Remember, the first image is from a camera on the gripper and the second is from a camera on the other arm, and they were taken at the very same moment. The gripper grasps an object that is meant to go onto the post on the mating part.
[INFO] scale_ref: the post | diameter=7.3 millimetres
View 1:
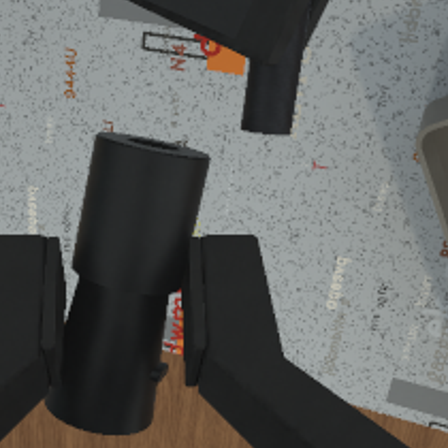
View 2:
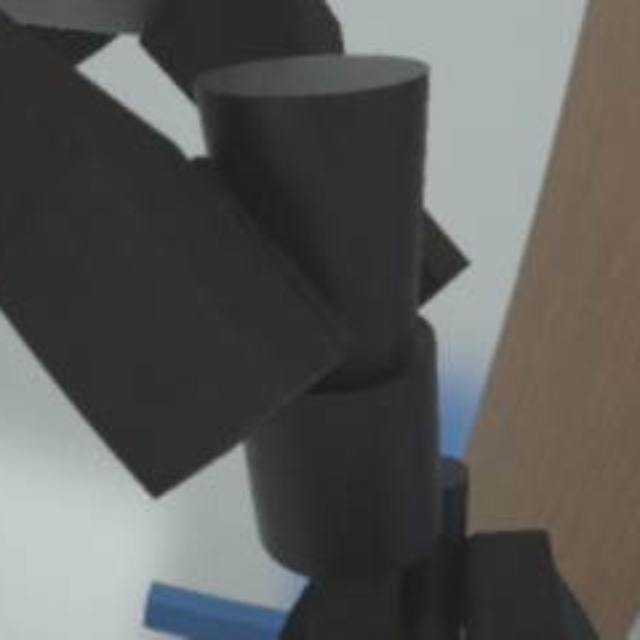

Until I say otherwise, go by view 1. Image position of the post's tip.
[265, 131]
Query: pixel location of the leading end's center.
[153, 144]
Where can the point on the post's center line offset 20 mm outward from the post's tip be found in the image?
[246, 262]
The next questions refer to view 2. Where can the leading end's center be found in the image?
[349, 523]
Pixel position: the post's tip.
[435, 471]
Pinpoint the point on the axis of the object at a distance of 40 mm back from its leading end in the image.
[313, 101]
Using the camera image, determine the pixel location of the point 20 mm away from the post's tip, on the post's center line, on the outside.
[439, 304]
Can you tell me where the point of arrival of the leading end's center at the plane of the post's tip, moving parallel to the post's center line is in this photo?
[350, 547]
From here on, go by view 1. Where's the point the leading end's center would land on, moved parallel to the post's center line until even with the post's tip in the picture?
[155, 123]
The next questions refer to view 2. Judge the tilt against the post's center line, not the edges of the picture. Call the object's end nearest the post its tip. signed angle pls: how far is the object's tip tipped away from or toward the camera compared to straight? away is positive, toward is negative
+5°
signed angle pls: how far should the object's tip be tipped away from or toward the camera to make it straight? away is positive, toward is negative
-5°
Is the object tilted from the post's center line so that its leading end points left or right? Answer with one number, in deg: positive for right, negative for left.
3
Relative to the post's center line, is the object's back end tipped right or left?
left
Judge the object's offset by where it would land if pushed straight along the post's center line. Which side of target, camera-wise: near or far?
Near.
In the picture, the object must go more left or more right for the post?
More right
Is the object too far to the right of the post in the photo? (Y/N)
N
